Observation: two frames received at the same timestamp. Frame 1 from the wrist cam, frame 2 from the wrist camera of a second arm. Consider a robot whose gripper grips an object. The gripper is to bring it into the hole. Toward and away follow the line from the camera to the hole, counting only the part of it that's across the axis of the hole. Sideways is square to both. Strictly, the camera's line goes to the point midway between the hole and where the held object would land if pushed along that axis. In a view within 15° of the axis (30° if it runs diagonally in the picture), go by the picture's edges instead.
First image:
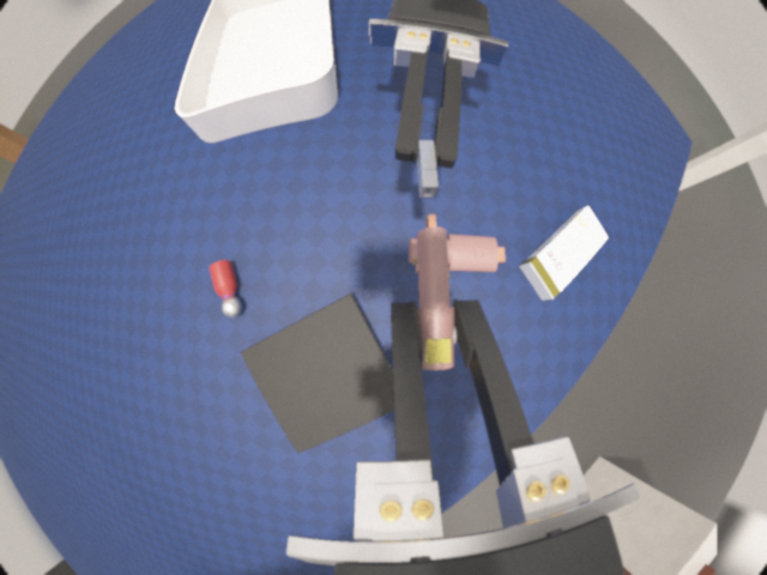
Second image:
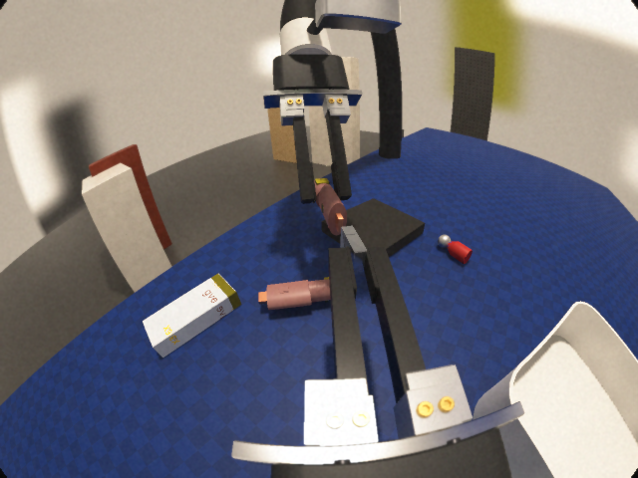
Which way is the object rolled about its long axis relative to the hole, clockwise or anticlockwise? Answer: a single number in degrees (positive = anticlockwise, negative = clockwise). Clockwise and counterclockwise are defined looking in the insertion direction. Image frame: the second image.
0
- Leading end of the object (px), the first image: (430, 217)
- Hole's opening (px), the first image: (428, 192)
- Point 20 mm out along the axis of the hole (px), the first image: (431, 229)
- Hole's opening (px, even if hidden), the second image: (346, 236)
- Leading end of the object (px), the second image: (340, 225)
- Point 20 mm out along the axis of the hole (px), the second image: (338, 221)
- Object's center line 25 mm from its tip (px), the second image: (332, 209)
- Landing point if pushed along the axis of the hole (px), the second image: (346, 236)
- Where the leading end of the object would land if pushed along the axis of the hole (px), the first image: (428, 192)
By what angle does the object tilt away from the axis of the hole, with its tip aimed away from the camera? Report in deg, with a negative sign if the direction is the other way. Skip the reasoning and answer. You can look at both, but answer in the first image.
0
